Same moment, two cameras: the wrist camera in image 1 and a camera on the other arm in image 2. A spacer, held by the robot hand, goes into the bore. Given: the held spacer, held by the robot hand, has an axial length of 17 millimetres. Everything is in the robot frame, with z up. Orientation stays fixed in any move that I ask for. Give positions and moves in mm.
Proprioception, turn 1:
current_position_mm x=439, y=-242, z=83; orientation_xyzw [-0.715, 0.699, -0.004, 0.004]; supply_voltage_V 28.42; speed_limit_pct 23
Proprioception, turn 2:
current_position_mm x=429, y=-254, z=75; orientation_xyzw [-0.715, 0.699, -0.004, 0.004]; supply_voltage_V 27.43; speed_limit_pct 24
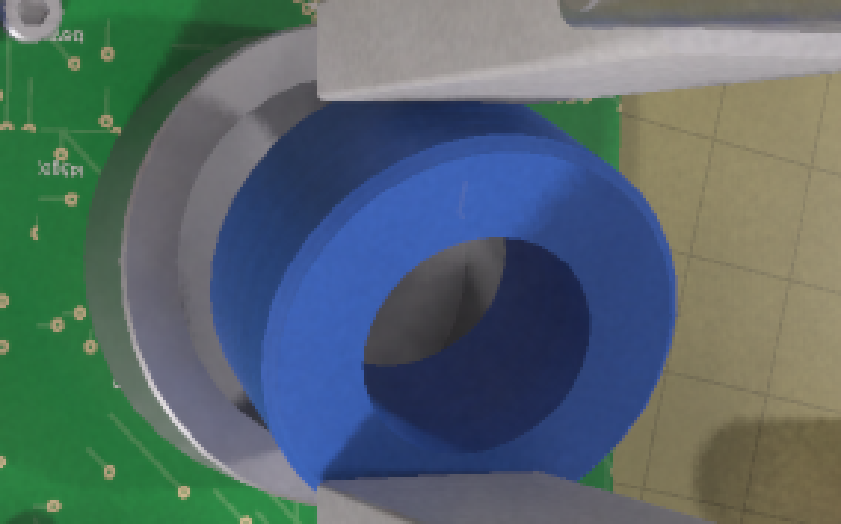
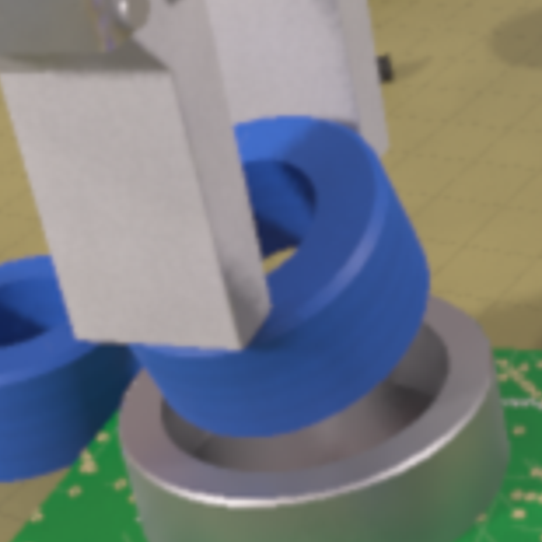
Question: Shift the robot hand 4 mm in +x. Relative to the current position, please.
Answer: x=4, y=0, z=0
